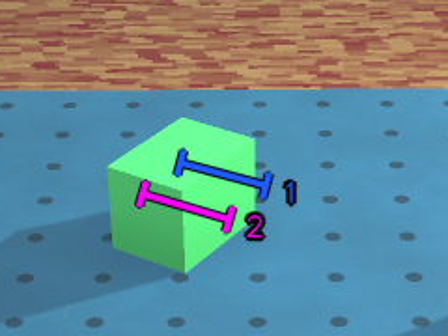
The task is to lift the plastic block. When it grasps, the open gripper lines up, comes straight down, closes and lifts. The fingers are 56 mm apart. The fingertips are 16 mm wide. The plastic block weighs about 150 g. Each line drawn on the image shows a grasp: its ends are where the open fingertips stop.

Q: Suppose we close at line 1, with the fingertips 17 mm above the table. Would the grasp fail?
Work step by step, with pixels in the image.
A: Open fingertips: [180, 162] and [265, 185]
Way in: clear.
The fingers overlap it by 33 mm from their tips.
Width at the pads: 45 mm
Once gripped, the pads press on it about 5° from head-on.
Weight: about 150 g
Center of mass: [183, 193], 34 mm horizontally from the middle of where it's gripped
The pads can hold that.
Answer: No
